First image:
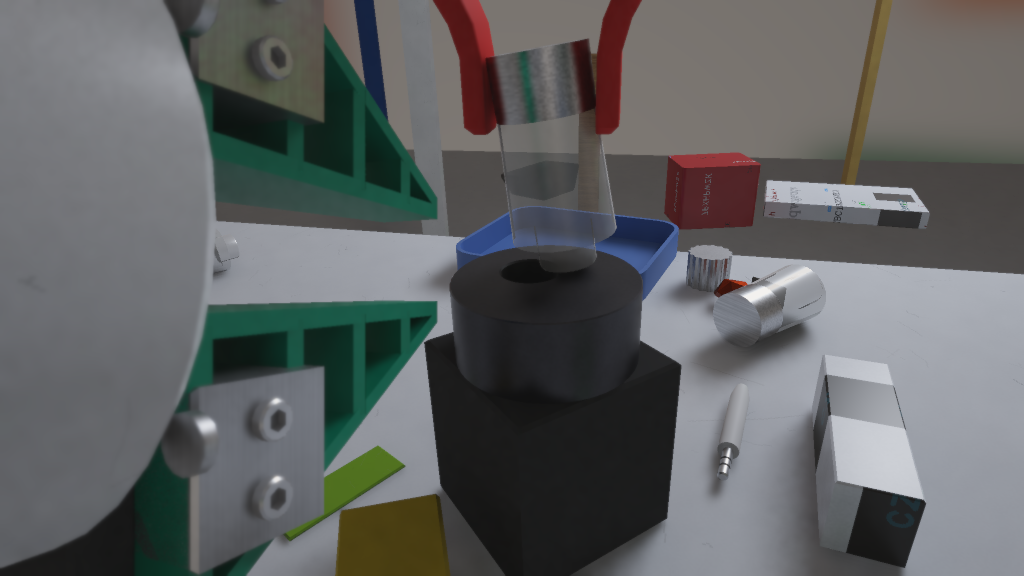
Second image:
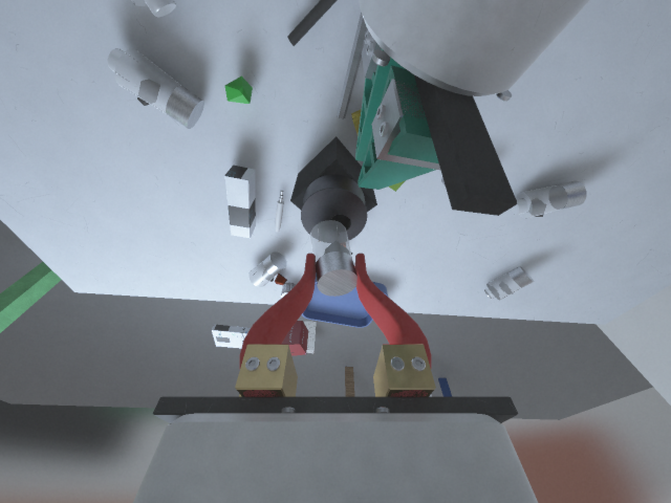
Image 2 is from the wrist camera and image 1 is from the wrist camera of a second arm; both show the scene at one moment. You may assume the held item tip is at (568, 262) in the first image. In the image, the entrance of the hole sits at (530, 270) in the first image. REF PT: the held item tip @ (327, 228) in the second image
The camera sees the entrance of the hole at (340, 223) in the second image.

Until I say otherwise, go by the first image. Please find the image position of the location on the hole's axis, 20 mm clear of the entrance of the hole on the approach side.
(528, 199)
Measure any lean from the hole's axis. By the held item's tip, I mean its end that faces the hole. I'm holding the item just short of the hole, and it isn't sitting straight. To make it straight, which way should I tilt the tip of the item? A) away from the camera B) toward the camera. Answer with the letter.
A
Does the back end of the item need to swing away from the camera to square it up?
No
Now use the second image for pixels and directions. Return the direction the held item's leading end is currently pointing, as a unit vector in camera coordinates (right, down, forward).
[-0.14, -0.68, 0.72]
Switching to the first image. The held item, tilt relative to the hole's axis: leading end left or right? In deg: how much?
7.9 deg right
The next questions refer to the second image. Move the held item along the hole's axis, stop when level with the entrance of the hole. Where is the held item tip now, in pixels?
(327, 227)
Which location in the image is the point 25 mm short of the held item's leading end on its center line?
(331, 250)
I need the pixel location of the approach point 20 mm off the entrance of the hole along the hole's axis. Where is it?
(340, 240)
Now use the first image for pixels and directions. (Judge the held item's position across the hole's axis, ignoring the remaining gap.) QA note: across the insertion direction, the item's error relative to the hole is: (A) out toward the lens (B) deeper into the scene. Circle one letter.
B
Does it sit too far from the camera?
Yes.
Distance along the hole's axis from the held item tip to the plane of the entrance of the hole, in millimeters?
1.2 mm
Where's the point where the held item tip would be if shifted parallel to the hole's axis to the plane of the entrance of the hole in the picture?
(568, 266)
